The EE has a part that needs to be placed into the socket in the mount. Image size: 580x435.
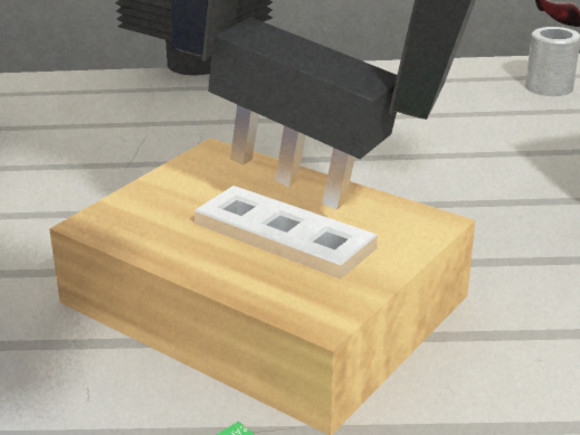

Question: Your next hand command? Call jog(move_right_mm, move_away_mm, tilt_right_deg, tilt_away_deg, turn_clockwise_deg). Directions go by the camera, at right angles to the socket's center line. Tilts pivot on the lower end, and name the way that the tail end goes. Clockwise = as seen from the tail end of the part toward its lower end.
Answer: jog(-0.8, -6.4, -8, 6, 3)

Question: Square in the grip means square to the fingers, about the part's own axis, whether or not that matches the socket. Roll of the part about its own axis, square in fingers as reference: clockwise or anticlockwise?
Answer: clockwise

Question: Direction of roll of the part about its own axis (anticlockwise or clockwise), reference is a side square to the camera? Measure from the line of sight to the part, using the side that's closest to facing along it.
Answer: clockwise
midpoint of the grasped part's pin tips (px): (286, 180)
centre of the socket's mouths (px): (282, 221)
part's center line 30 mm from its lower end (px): (307, 56)
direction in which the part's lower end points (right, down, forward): [-0.09, 0.81, 0.58]
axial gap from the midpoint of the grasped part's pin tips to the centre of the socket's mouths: 6.5 mm
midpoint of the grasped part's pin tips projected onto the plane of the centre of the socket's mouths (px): (286, 206)
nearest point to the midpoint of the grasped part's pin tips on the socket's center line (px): (282, 194)
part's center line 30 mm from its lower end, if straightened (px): (285, 49)
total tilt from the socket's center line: 10°
